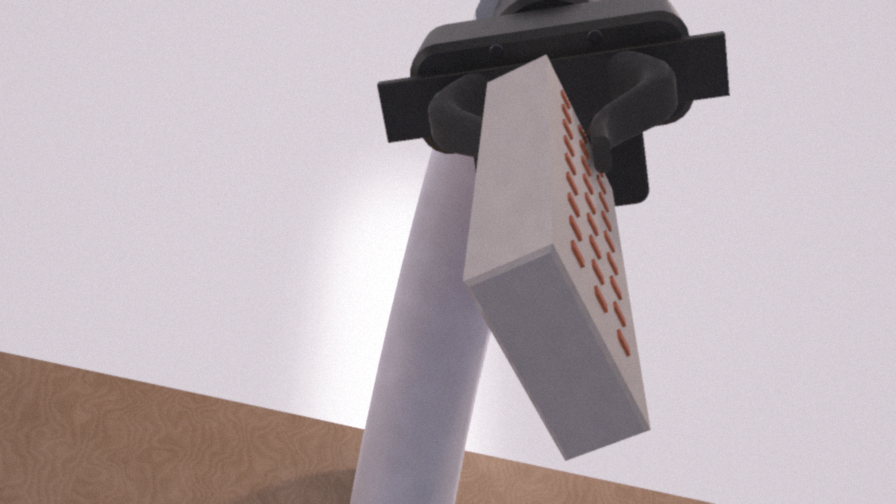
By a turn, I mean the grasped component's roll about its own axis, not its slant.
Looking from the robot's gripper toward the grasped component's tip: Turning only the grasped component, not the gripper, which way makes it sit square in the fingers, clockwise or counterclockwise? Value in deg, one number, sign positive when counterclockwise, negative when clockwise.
17.7
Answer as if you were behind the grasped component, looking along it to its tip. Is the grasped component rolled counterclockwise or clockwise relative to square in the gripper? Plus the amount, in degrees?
17.7° clockwise
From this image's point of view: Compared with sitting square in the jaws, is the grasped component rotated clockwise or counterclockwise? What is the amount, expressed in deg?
17.7° counterclockwise
